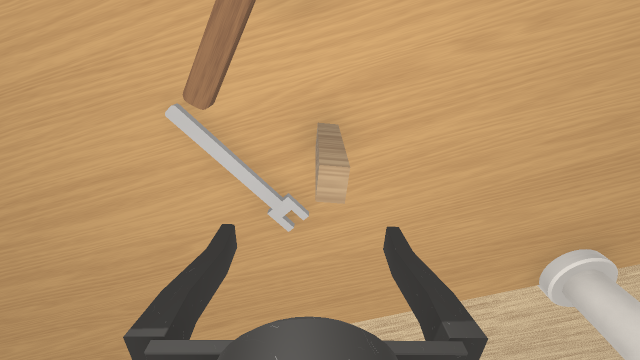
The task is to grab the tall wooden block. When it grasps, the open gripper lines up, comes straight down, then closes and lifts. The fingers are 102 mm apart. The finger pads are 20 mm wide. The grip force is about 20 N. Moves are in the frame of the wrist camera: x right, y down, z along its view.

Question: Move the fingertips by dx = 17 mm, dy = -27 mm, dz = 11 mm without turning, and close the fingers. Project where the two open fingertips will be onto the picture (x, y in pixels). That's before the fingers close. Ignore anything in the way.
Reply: (263, 195) and (404, 197)

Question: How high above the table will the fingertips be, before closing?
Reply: 119 mm

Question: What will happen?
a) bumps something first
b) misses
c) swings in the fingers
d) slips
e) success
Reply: b

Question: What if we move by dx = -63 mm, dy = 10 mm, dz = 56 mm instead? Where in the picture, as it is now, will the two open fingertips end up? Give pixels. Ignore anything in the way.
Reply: (183, 235) and (299, 236)

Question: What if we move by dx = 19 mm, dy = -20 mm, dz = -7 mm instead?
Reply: (262, 207) and (416, 210)

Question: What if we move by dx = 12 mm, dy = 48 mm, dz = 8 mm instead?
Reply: (256, 301) and (399, 302)

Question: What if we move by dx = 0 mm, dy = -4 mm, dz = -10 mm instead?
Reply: (231, 233) and (388, 235)
